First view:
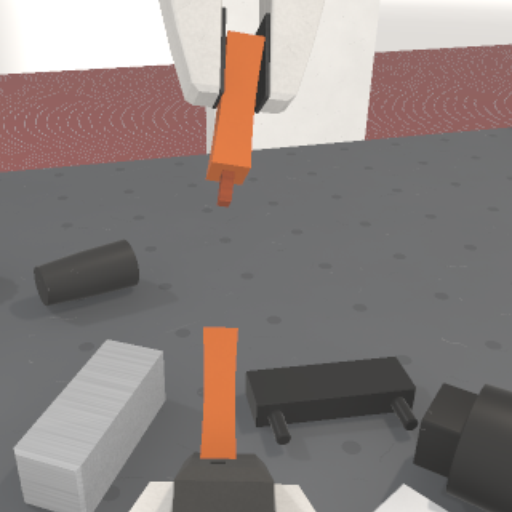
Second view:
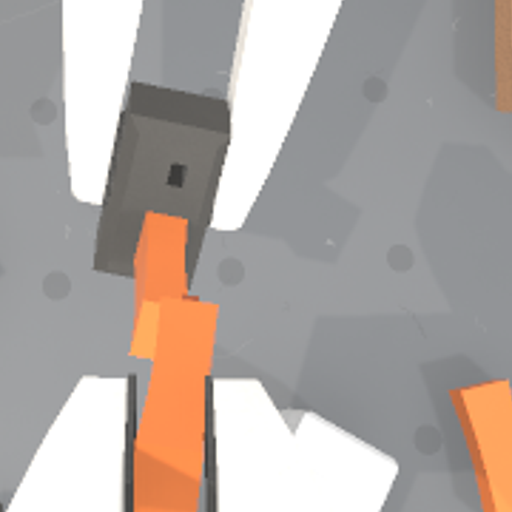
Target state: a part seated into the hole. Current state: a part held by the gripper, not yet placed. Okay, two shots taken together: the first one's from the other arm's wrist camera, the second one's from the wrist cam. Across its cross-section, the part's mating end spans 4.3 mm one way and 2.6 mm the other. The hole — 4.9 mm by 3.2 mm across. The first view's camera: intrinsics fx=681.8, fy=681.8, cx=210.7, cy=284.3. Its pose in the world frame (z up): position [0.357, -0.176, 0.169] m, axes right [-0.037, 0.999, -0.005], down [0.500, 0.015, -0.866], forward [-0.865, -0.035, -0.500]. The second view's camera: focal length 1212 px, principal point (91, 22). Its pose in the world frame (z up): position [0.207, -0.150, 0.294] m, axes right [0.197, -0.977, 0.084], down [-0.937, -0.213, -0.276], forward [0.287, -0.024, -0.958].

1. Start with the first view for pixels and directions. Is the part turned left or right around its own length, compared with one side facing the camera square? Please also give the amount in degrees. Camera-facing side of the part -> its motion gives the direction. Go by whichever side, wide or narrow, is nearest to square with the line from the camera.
Unclear from this view: probably between 1 deg left and 36 deg right. I'd look again from closer, or from another side.

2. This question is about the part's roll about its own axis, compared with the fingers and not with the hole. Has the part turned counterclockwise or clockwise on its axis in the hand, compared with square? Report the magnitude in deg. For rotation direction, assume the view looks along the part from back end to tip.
Unclear from this view: probably between 27 deg clockwise and 6 deg counterclockwise. A closer look or another angle would help.

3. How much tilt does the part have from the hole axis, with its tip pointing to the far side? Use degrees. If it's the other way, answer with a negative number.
-1

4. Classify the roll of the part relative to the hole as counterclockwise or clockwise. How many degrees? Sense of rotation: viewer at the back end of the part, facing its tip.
Unclear from this view: somewhere between 12 deg clockwise and 22 deg counterclockwise. I'd look again from closer, or from another side.

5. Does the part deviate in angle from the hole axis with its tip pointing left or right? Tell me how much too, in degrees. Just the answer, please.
Left, 5 deg

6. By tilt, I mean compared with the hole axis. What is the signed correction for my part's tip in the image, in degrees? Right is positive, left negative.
5°

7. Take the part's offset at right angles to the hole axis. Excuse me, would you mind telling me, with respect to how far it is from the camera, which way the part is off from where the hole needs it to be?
Too near the camera

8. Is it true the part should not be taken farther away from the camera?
No

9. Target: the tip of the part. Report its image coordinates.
(224, 203)

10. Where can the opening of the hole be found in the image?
(217, 462)

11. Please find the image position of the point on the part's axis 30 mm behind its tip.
(238, 74)

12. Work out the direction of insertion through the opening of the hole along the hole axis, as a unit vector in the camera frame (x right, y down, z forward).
[-0.02, 0.99, -0.15]

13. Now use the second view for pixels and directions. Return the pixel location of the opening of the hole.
(177, 175)

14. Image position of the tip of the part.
(189, 306)

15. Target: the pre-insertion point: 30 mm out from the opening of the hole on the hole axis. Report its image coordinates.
(178, 261)

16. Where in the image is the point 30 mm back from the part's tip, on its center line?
(170, 447)

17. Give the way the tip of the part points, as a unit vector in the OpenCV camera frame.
[0.16, -0.38, 0.91]

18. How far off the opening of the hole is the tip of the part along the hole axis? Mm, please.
54.8 mm

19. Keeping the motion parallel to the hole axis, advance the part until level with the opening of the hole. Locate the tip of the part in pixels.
(184, 137)

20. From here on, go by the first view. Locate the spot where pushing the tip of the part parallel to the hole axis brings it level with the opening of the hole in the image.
(219, 467)

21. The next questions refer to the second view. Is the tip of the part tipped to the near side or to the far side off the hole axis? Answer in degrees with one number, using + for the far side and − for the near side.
0

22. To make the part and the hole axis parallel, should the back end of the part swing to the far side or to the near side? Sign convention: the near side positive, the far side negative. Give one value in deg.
0
